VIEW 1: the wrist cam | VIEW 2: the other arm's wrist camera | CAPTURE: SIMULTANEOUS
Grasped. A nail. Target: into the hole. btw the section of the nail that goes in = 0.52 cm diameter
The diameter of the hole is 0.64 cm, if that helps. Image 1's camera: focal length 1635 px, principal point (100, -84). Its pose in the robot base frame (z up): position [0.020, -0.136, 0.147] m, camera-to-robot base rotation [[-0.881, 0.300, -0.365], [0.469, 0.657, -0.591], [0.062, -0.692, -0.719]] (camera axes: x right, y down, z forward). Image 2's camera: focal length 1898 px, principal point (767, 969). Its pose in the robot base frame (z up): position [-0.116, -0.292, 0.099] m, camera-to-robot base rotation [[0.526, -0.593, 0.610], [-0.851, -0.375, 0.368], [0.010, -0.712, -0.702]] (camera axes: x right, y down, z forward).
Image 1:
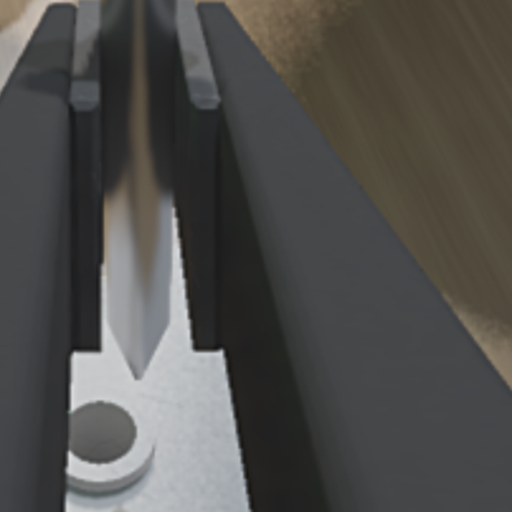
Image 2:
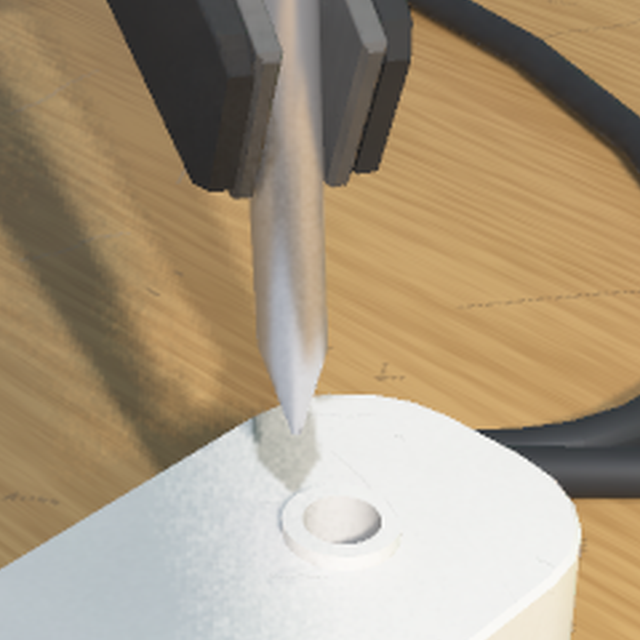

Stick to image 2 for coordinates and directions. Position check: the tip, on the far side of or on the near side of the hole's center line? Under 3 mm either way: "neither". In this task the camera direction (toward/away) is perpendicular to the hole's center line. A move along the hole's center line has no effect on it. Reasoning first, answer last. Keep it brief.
Image 2: tip at (296, 432), hole at (342, 519)
Image 1: tip at (138, 376), hole at (99, 432)
Let g be the gap along the axis, d the offset away from image 2's camera, and s the offset to the right in image 2
s ≈ -3.4 mm
In image 2 it looks 6.6 mm out along the axis: 0.79 g + 0.61 d + 0.01 s = 6.6
In image 1 it looks 4.2 mm out along the axis: 0.58 g - 0.76 d + 0.31 s = 4.2
Solving: g = 8.6 mm, d = -0.3 mm
Final answer: neither
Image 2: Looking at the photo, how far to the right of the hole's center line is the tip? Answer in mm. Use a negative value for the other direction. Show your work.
Tip at (296, 432), hole at (342, 519)
Gap along the axis ≈ 8.6 mm
Pushed straight in, it lands at (299, 521)
Its miss has a component of 43.1 px left
Scale that way ≈ 12.51 px/mm
Offset = 43.1 / 12.51 = 3.4 mm
Final answer: -3.4
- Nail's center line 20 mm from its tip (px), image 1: (138, 209)
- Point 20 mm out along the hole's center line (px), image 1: (94, 277)
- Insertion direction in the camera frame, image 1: [0.02, 0.80, 0.60]
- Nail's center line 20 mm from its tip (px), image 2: (286, 191)
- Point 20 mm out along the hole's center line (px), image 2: (339, 301)
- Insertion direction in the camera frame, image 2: [-0.16, 0.63, 0.76]
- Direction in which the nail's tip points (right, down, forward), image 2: [-0.15, 0.63, 0.76]
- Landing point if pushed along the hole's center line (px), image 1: (139, 439)
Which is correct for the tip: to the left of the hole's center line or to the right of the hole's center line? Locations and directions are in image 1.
Right
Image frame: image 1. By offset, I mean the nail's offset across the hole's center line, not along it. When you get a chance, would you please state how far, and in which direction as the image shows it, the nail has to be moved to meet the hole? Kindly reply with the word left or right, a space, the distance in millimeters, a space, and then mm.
left 3.4 mm
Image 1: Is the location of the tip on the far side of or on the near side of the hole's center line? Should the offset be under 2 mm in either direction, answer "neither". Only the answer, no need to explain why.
neither
